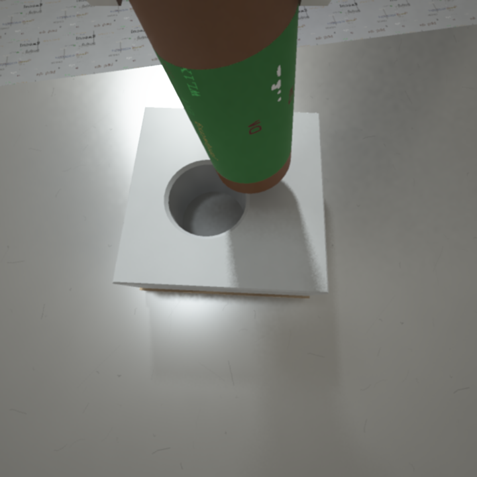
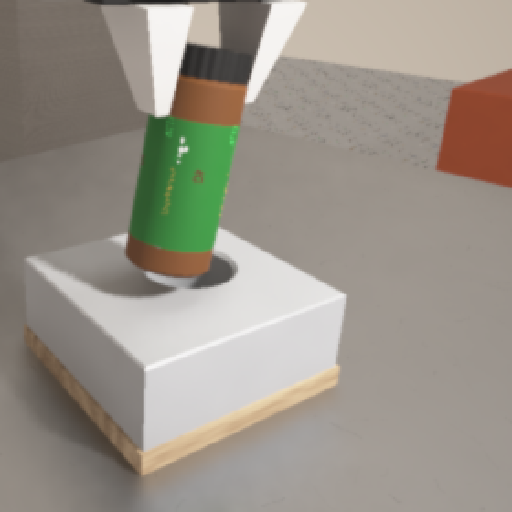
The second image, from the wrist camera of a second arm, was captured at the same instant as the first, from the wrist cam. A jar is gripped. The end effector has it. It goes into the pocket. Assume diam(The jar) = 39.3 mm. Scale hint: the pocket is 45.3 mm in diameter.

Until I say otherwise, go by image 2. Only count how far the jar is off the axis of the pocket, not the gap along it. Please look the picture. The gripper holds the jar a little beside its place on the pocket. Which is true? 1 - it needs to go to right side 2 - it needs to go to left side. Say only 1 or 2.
1

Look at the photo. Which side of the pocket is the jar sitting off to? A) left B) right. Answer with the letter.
A

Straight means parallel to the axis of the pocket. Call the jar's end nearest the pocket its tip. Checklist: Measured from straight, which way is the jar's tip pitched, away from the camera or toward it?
The tip is pitched 7° toward the camera.

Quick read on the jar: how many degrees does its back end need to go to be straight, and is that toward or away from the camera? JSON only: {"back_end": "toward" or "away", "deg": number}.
{"back_end": "toward", "deg": 7}

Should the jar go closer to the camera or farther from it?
Farther

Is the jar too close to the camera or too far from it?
Too close
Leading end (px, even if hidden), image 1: (252, 161)
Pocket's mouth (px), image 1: (207, 197)
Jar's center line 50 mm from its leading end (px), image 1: (233, 73)
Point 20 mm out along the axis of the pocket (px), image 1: (201, 179)
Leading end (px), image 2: (166, 262)
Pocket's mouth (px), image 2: (188, 265)
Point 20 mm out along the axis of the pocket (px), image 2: (190, 228)
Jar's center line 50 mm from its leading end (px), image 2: (187, 156)
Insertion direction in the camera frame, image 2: [-0.02, 0.92, 0.39]
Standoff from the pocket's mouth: 14.2 mm
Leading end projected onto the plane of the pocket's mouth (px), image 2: (165, 290)
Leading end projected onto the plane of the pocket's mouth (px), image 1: (251, 175)

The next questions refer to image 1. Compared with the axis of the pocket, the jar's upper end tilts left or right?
Left

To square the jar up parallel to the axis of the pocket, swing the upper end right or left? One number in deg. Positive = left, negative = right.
-10
